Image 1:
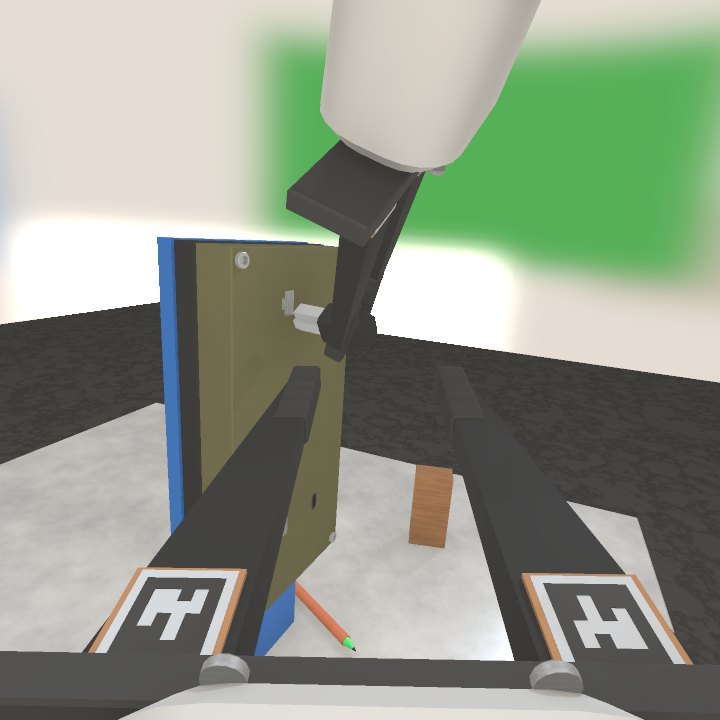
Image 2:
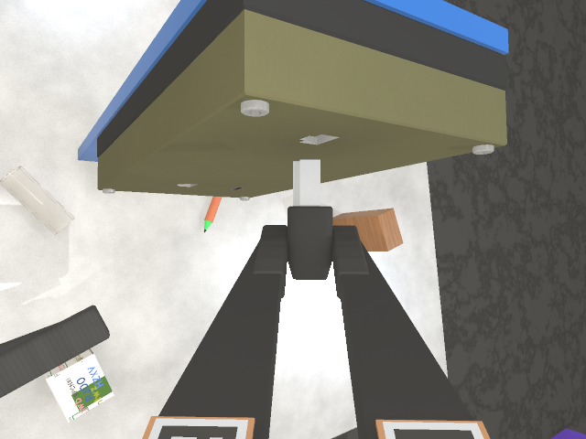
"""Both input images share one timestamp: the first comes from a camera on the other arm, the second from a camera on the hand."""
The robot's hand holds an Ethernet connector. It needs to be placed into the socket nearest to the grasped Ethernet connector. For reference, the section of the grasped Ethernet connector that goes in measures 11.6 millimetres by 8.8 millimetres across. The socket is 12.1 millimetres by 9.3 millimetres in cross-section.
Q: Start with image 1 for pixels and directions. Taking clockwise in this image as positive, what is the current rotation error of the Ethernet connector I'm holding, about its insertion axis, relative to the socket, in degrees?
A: -34°
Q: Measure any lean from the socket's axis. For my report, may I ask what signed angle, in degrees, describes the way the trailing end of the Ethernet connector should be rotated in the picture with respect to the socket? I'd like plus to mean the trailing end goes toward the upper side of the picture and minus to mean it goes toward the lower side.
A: +2°
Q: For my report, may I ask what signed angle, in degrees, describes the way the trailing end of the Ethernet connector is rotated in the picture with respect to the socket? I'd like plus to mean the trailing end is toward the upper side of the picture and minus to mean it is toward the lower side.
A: -2°
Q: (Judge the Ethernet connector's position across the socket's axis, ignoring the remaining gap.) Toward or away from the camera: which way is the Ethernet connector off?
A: Away from the camera
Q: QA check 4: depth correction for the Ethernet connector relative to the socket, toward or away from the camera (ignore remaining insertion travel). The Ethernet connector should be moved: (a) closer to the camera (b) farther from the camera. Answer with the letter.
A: a
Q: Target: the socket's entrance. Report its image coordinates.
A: (289, 303)
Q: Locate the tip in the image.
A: (299, 316)
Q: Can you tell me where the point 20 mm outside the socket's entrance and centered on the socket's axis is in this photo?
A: (324, 308)
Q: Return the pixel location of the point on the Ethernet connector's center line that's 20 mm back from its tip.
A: (335, 324)
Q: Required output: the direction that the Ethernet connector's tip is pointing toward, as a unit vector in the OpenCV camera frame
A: [-0.89, -0.22, 0.41]
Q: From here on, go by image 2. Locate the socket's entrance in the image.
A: (319, 139)
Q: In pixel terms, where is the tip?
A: (310, 161)
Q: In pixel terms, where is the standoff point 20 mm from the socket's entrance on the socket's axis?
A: (319, 202)
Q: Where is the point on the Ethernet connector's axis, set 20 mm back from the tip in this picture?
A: (309, 222)
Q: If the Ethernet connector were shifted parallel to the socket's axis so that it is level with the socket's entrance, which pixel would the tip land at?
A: (309, 143)
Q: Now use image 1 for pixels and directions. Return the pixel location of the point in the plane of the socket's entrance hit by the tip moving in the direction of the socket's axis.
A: (289, 315)
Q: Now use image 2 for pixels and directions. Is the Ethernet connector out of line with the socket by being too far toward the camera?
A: No
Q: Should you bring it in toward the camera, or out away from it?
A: In toward the camera
